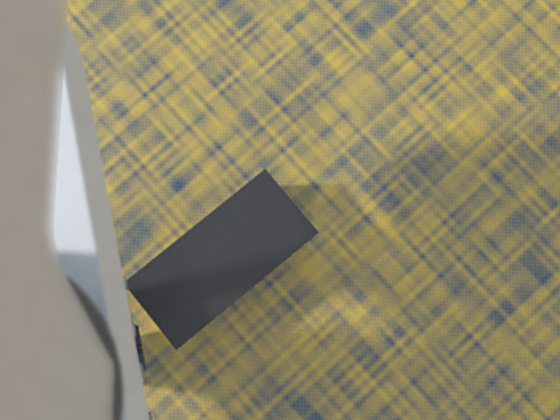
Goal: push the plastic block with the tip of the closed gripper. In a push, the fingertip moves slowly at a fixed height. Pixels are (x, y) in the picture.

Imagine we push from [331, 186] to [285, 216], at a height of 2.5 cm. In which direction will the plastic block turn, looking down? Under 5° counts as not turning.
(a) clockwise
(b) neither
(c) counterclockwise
b
